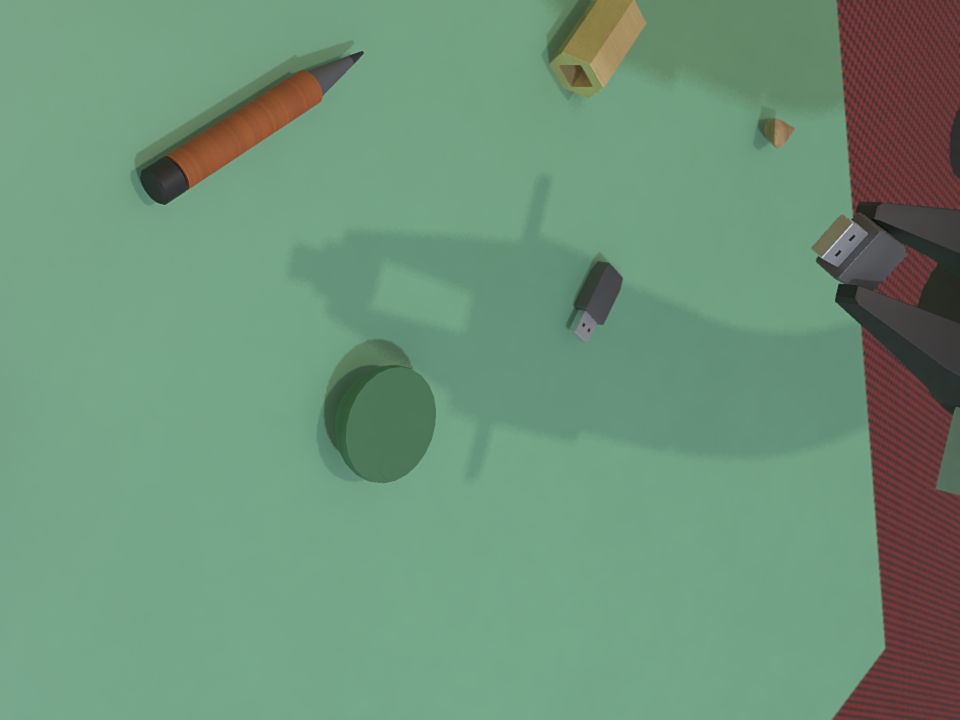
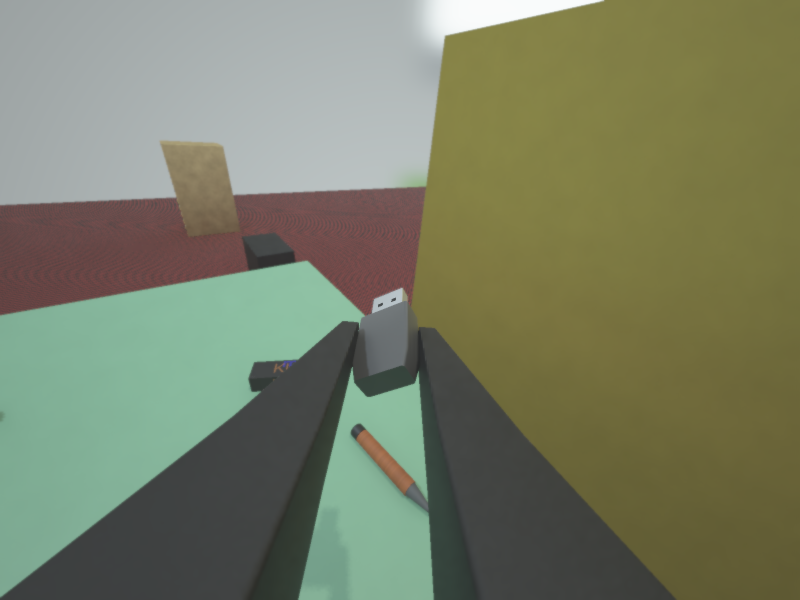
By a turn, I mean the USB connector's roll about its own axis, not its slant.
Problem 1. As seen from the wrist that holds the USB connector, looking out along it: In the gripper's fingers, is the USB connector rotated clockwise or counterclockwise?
counterclockwise
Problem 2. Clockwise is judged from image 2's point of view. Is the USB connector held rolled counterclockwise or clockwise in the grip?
counterclockwise
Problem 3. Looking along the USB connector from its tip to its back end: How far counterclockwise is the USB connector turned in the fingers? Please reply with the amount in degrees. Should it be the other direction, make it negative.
-31.1
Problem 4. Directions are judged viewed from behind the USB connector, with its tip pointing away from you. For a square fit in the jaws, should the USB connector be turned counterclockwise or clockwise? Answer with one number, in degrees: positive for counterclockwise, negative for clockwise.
-31.1
